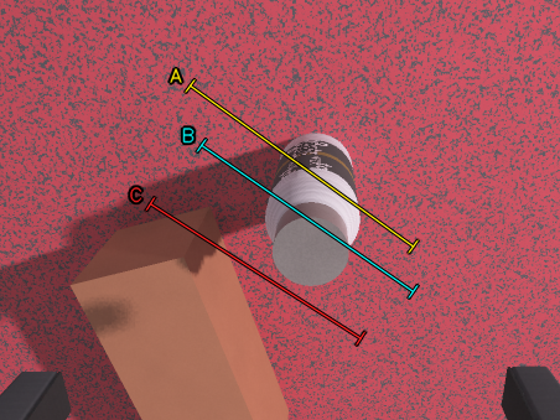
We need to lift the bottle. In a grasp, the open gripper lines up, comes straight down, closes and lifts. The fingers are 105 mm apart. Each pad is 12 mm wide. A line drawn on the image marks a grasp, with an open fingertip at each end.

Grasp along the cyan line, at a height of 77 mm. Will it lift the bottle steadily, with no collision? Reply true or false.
true
